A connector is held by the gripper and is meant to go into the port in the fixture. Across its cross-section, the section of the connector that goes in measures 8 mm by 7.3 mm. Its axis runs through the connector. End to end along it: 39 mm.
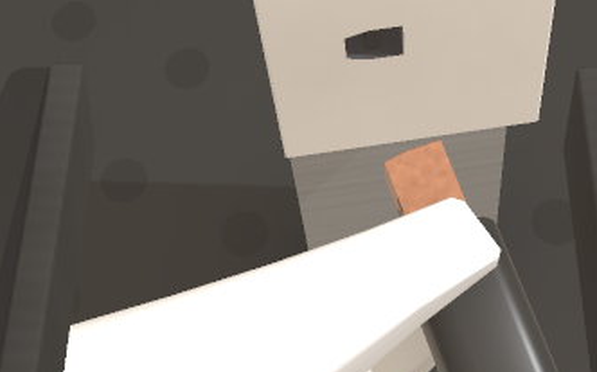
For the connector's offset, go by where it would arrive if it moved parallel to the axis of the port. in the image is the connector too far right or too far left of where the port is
too far right
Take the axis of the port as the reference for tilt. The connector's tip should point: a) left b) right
b
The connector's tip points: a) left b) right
a
